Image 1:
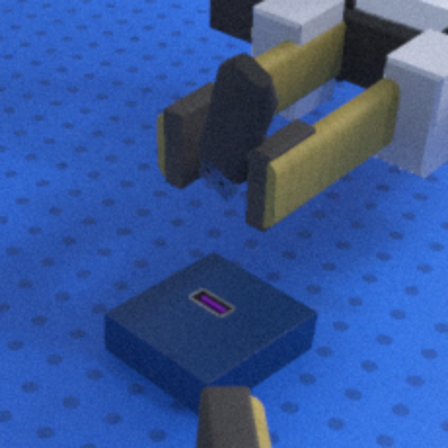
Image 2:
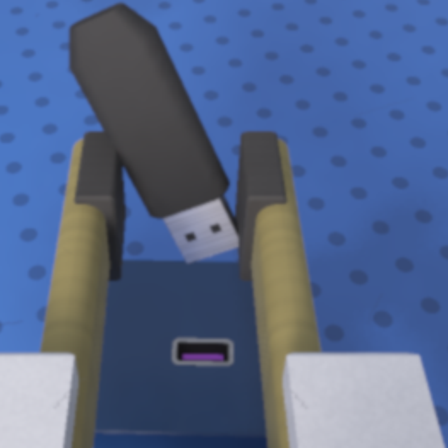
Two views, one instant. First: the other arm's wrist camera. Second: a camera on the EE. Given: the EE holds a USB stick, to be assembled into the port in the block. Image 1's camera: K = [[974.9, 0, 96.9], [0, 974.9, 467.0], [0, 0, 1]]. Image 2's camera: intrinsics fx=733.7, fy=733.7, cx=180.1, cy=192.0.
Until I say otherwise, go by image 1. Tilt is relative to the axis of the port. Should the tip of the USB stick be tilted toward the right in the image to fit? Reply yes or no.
yes

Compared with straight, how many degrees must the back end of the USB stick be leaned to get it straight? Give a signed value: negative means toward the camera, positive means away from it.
+30.5°

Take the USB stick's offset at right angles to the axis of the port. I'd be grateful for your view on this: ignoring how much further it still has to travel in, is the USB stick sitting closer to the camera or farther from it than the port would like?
farther
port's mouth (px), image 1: [211, 302]
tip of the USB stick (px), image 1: [217, 182]
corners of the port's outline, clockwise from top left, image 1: [191, 297], [202, 290], [232, 308], [220, 315]
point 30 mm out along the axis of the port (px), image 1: [219, 217]
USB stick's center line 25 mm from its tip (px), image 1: [233, 133]
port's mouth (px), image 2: [202, 351]
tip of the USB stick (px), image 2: [215, 249]
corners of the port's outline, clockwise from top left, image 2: [176, 341], [229, 343], [229, 362], [176, 360]
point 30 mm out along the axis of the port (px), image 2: [205, 279]
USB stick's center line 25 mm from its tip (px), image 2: [161, 143]
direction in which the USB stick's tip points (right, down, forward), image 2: [0.41, 0.80, 0.43]
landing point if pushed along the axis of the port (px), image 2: [209, 351]
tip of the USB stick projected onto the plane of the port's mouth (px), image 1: [207, 300]
